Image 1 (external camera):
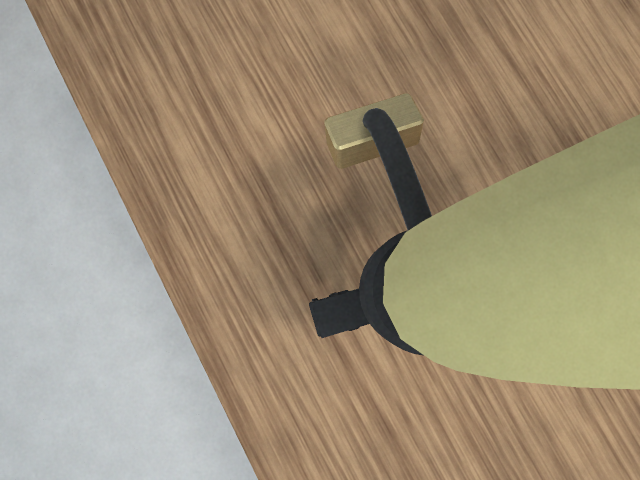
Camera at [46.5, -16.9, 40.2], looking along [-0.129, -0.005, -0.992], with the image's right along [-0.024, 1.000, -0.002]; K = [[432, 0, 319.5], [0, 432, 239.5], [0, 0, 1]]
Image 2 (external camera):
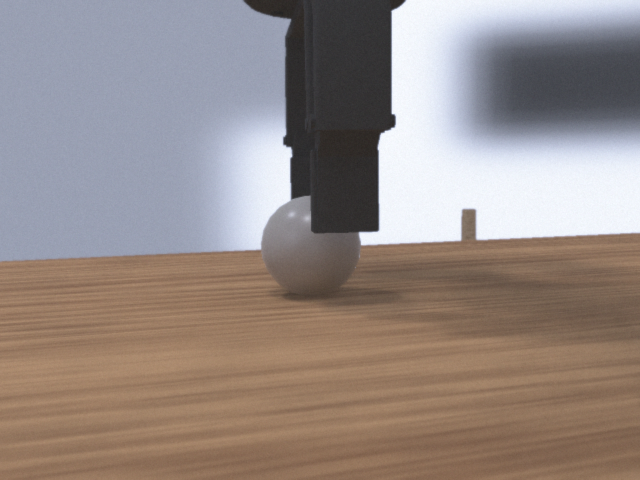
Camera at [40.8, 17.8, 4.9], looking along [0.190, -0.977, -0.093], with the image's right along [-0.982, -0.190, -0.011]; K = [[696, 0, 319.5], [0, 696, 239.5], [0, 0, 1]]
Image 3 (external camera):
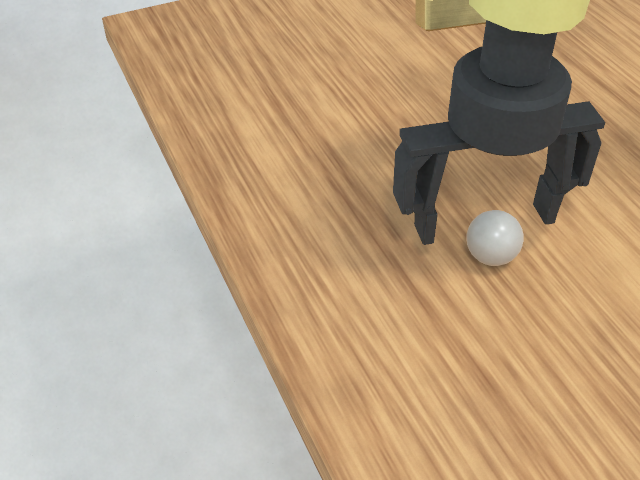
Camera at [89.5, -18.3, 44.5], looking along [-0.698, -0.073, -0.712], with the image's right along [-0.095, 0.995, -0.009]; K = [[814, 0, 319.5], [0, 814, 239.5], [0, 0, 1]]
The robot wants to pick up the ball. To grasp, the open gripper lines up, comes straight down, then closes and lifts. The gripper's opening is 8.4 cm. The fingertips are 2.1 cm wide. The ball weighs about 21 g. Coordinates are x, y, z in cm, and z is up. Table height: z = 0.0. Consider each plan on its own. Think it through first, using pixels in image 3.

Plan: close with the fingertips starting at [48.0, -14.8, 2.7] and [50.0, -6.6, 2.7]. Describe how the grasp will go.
Open fingertips: [429, 240] and [547, 268]
Their height above the table: 2.7 cm
Way in: clear.
The fingers overlap it by 0.7 cm from their tips.
They meet a corner or a slope.
That's too steep for friction to hold.
Answer: It slips out as the fingers close.

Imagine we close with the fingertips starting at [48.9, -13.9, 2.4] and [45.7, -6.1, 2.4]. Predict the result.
Open fingertips: [441, 253] and [548, 228]
Their height above the table: 2.4 cm
Way in: clear.
The fingers overlap it by 1.6 cm from their tips.
Width at the pads: 3.8 cm
Once gripped, the pads press on it about 10° from head-on.
Weight: about 21 g
Center of mass: [494, 237], 0.6 cm horizontally from the middle of where it's gripped
The pads can hold that.
Answer: It's held firmly, and lifts cleanly.

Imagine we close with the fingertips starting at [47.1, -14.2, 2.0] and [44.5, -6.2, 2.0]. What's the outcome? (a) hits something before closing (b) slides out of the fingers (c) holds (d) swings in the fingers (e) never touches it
Open fingertips: [436, 238] and [544, 220]
Their height above the table: 2.0 cm
Way in: clear.
The fingers overlap it by 2.1 cm from their tips.
Width at the pads: 4.0 cm
Once gripped, the pads press on it head-on.
Weight: about 21 g
Center of mass: [494, 237], 0.9 cm horizontally from the middle of where it's gripped
The pads can hold that.
Answer: c

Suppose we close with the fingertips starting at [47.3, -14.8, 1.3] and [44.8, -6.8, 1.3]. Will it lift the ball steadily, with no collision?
Open fingertips: [427, 247] and [534, 229]
Their height above the table: 1.3 cm
Way in: clear.
The fingers overlap it by 2.8 cm from their tips.
Width at the pads: 4.0 cm
Once gripped, the pads press on it head-on.
Weight: about 21 g
Center of mass: [494, 237], 0.8 cm horizontally from the middle of where it's gripped
The pads can hold that.
Answer: Yes

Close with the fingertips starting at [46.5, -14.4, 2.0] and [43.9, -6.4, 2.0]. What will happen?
Open fingertips: [433, 232] and [540, 215]
Their height above the table: 2.0 cm
Way in: clear.
The fingers overlap it by 2.0 cm from their tips.
Width at the pads: 3.9 cm
Once gripped, the pads press on it about 10° from head-on.
Weight: about 21 g
Center of mass: [494, 237], 1.2 cm horizontally from the middle of where it's gripped
The pads can hold that.
Answer: It's held firmly, and lifts cleanly.
